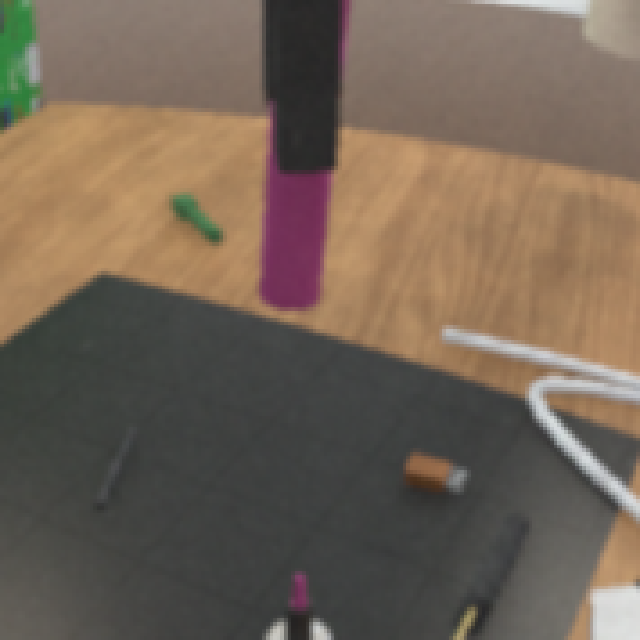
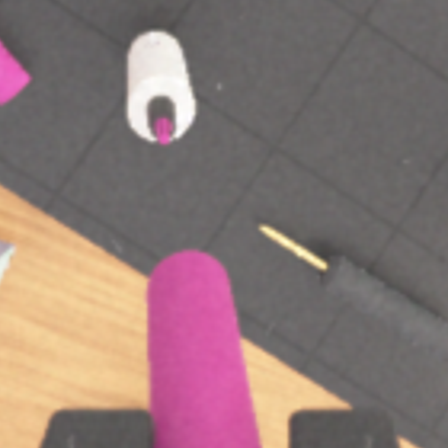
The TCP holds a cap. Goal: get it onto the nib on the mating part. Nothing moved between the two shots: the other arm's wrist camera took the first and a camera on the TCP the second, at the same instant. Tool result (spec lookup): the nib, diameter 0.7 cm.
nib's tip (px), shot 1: (299, 577)
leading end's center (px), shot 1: (289, 297)
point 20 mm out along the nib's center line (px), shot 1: (300, 510)
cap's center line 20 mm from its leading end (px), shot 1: (297, 190)
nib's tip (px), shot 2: (164, 139)
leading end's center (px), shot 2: (187, 290)
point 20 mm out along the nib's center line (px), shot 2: (168, 174)
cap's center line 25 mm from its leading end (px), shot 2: (202, 421)
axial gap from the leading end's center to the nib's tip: 69 mm
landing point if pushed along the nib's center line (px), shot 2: (167, 126)
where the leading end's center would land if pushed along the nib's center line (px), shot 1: (287, 576)
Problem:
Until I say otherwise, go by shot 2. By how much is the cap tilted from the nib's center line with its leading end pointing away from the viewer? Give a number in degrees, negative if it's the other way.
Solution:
-3
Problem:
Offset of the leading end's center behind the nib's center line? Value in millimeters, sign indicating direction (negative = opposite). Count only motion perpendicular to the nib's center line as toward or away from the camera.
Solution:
-3
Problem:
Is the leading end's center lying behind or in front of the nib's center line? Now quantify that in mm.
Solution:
in front, 3 mm
